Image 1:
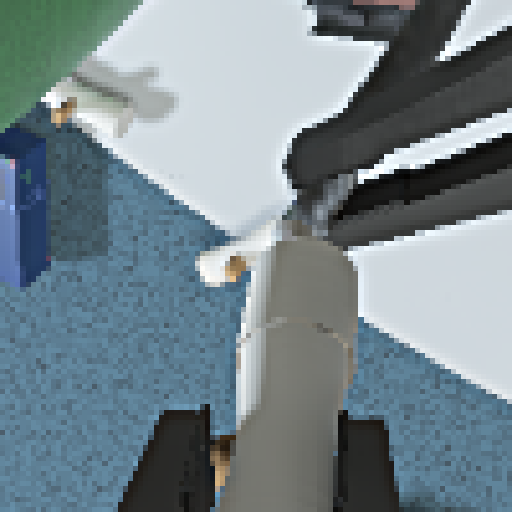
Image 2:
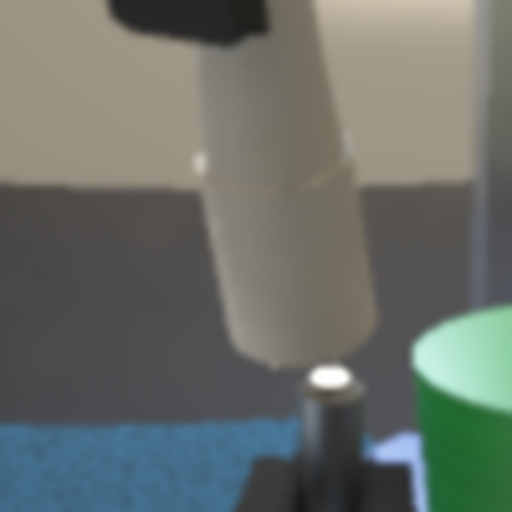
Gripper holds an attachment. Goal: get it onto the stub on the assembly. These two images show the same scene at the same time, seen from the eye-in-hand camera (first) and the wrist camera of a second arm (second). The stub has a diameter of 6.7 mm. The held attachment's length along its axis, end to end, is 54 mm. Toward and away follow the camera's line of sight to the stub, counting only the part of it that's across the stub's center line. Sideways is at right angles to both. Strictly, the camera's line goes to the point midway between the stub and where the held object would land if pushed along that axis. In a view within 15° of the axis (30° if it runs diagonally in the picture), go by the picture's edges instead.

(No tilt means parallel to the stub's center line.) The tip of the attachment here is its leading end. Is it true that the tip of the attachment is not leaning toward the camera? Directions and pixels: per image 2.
Yes

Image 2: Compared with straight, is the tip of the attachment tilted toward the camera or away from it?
The tip is tilted 13° away from the camera.

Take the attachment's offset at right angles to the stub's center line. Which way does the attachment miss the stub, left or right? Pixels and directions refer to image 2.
left

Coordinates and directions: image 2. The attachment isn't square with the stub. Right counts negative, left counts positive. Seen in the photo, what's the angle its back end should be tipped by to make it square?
-7°

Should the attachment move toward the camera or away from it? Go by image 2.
away

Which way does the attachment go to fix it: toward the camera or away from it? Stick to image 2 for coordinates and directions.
Away from the camera, 3.9 mm.
